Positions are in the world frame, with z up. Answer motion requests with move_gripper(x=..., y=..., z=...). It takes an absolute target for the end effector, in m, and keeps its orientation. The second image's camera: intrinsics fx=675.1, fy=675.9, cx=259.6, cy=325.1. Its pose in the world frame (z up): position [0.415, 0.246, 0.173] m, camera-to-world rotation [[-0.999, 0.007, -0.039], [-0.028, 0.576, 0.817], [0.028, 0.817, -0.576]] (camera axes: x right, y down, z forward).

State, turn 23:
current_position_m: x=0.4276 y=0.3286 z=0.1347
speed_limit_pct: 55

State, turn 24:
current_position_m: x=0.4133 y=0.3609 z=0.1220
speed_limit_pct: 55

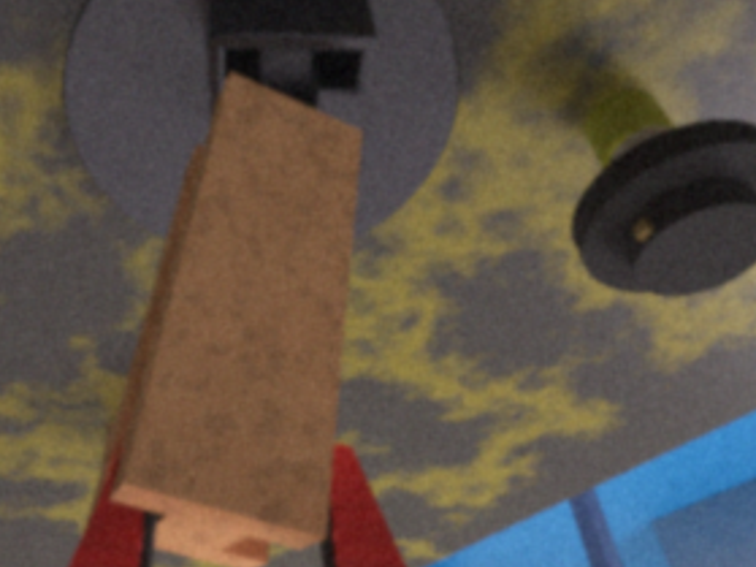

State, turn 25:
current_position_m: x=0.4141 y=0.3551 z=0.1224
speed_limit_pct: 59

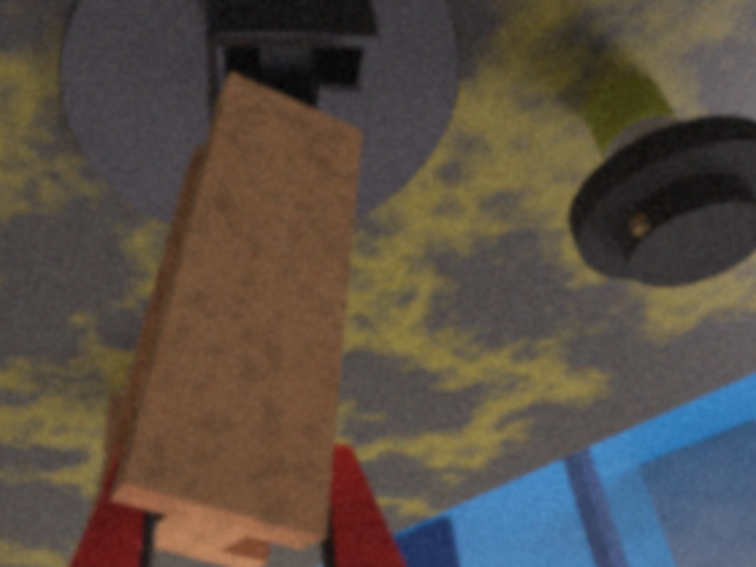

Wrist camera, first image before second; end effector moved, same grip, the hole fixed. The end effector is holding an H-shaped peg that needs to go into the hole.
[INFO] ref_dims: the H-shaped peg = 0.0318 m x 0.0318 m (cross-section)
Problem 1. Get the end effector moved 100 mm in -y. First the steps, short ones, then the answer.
Now at x=0.4141 y=0.3551 z=0.1224
Move by x=0.0000 y=-0.1000 z=0.0000
x: 0.4141 + 0.0000 = 0.4141
y: 0.3551 - 0.1000 = 0.2551
z: 0.1224 + 0.0000 = 0.1224
So: move_gripper(x=0.4141, y=0.2551, z=0.1224)
